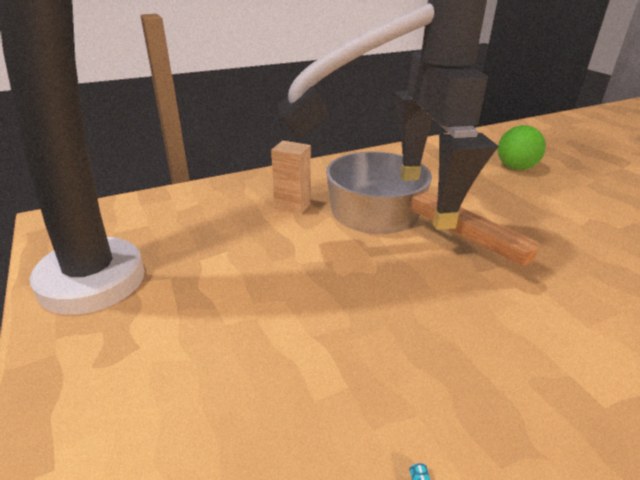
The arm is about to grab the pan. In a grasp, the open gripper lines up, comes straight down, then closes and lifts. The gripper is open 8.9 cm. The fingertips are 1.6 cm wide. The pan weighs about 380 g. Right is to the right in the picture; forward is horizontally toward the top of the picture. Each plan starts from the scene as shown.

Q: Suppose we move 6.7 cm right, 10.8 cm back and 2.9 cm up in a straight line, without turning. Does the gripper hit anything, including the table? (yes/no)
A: yes

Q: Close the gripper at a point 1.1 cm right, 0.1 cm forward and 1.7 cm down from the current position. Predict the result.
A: A finger hits the pan on the way in.

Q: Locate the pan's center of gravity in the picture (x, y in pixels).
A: (383, 199)
